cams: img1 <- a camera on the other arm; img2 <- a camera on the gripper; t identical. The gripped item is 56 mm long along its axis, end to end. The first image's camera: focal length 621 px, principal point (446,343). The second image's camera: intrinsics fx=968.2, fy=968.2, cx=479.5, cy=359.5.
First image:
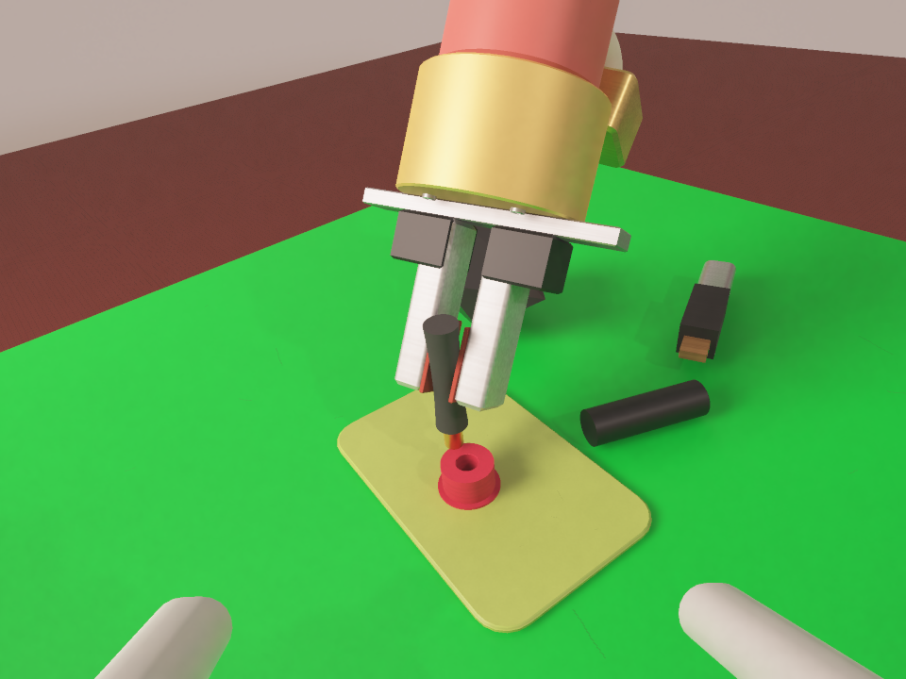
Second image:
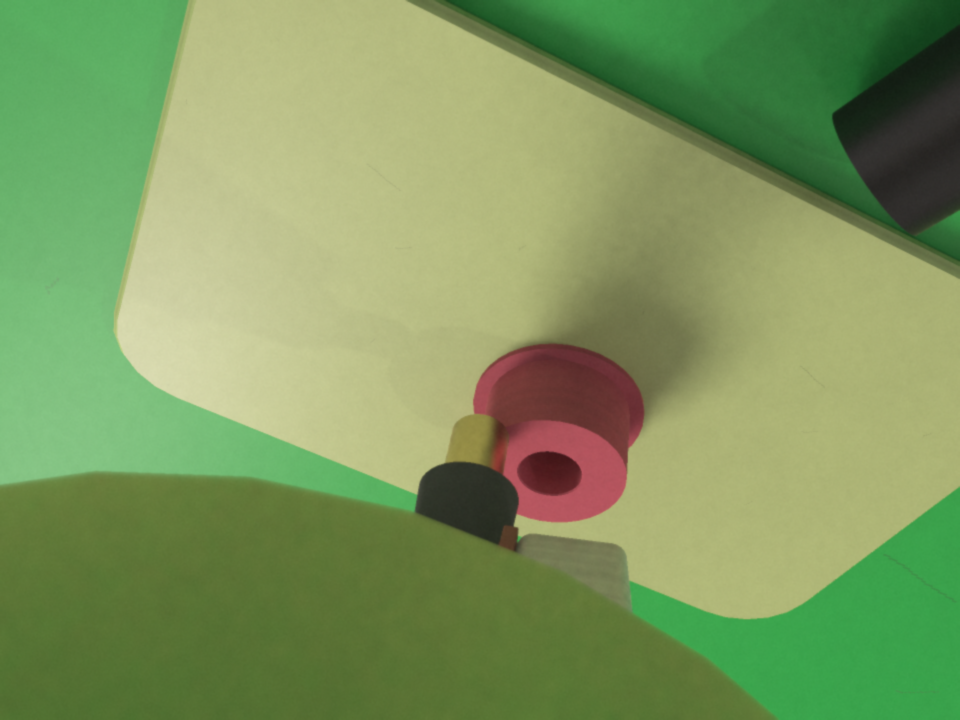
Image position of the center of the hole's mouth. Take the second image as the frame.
(550,474)

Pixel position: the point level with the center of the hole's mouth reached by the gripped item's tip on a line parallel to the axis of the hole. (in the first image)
(454,443)

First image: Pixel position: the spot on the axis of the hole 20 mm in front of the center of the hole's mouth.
(463,423)

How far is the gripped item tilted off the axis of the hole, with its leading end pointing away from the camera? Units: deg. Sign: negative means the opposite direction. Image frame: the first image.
0

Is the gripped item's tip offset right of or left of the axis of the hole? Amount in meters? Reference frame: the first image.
0.0040 m left

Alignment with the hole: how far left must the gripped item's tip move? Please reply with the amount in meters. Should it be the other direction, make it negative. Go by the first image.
-0.0040

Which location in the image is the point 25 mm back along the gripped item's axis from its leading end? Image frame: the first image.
(448,394)

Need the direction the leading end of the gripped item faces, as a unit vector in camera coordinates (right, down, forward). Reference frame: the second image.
[0.14, -0.66, 0.73]

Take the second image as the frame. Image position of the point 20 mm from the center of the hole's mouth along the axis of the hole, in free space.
(534,600)

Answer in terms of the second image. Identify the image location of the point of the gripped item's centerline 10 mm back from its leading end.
(469,492)

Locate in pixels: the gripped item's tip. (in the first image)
(454,443)

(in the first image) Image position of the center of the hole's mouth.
(466,462)

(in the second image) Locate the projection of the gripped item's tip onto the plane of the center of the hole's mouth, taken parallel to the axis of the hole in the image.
(481,432)

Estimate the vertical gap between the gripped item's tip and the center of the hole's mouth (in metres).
0.0001

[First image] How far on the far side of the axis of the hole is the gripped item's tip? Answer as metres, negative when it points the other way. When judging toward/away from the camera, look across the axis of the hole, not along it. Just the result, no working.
0.0107

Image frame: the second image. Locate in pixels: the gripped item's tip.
(480,433)
